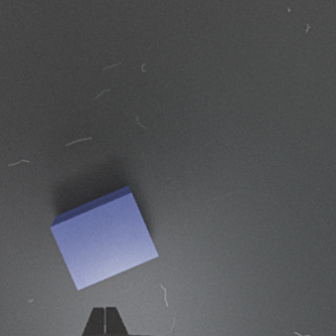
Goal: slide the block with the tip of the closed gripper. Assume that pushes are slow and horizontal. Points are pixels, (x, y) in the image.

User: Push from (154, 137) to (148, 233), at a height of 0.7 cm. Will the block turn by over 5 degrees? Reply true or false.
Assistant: true

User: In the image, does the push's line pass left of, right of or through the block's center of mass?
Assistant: Right of it

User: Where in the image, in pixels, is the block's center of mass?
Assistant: (104, 235)
